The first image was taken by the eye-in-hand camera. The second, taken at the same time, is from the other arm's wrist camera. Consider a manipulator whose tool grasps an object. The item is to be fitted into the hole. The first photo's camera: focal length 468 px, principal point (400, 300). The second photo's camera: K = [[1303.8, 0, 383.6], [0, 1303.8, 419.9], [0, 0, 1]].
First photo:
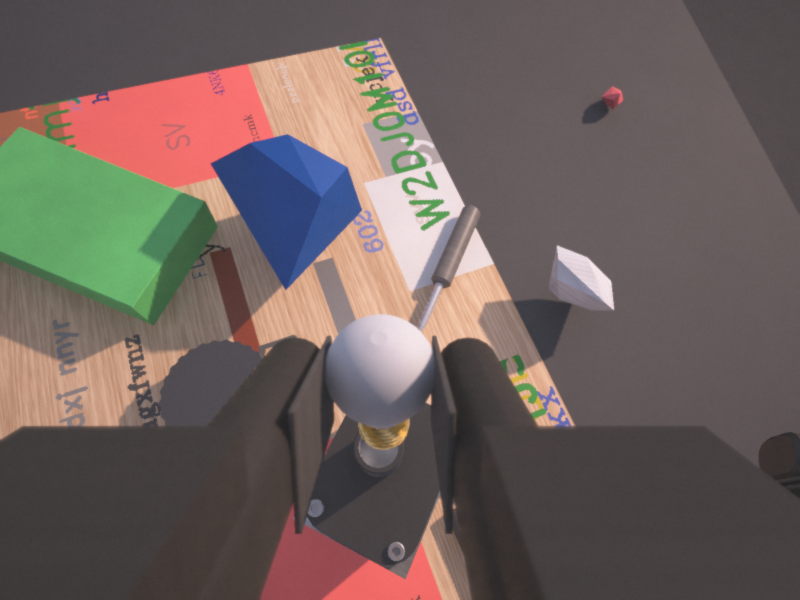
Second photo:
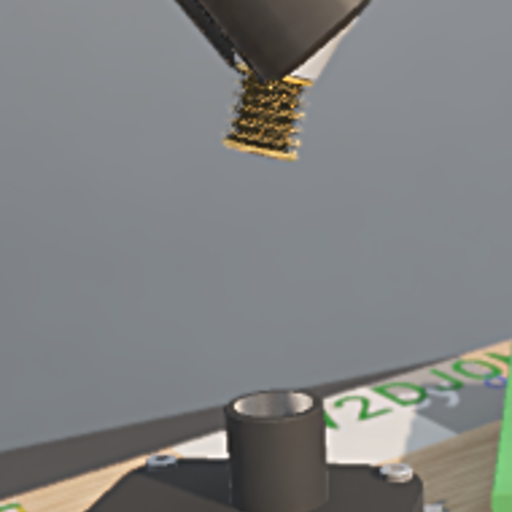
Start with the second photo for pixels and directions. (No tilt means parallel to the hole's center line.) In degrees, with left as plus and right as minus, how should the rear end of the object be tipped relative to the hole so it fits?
+15.6°

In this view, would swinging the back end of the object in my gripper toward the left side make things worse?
No

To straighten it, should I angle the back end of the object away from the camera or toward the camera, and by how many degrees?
Toward the camera, 3.1 degrees

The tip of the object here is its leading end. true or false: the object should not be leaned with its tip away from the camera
false

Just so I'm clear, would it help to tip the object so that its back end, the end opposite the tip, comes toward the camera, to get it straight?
Yes

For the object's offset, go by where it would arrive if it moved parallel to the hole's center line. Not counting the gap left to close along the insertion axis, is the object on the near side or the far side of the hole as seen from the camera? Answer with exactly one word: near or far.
near

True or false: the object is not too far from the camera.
True

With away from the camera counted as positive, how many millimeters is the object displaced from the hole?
-2.4 mm
